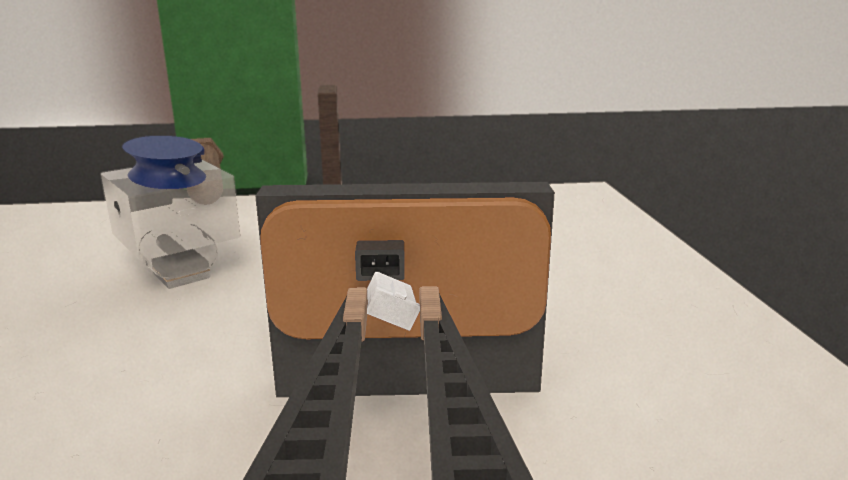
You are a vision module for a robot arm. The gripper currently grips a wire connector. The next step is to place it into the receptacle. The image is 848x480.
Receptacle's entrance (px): (380, 265)
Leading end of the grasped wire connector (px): (388, 288)
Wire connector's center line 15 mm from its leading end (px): (392, 307)
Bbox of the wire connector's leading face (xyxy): [365, 270, 411, 306]
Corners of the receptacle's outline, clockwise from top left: (360, 255), (399, 254), (399, 275), (361, 276)
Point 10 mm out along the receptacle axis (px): (378, 279)
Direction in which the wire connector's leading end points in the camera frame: [-0.12, -0.26, 0.96]
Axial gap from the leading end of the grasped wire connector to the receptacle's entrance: 12 mm
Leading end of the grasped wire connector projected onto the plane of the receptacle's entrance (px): (389, 271)
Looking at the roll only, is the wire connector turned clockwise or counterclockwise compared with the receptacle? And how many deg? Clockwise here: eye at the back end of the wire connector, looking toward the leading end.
Clockwise, 26°
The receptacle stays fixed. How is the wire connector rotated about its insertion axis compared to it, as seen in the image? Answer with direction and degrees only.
clockwise 26 degrees
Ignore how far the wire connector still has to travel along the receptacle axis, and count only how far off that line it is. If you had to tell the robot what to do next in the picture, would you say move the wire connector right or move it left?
I'd say move it left.
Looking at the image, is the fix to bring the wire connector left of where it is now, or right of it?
The fix is to bring it left.
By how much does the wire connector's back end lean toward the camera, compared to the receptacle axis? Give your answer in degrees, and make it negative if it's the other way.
7
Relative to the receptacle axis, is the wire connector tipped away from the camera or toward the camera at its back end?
Toward
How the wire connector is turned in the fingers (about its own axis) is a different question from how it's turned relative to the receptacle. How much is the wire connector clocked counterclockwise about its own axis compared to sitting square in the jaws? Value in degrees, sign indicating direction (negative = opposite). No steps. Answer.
-26
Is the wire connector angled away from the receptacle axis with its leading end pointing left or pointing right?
Left
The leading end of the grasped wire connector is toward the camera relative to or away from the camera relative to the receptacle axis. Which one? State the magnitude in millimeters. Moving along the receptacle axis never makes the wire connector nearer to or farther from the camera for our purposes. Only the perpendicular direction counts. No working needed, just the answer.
Away, 2 mm
